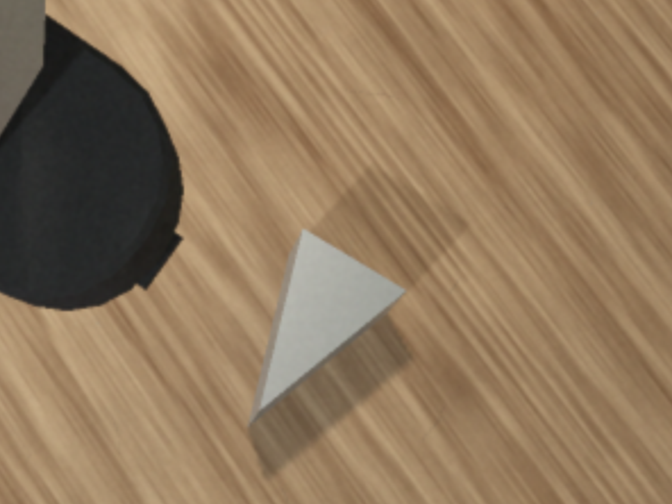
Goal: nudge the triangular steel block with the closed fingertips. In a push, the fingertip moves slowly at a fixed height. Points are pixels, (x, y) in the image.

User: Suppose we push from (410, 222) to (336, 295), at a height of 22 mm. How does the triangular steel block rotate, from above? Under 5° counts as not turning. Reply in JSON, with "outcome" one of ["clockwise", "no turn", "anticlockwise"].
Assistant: {"outcome": "no turn"}
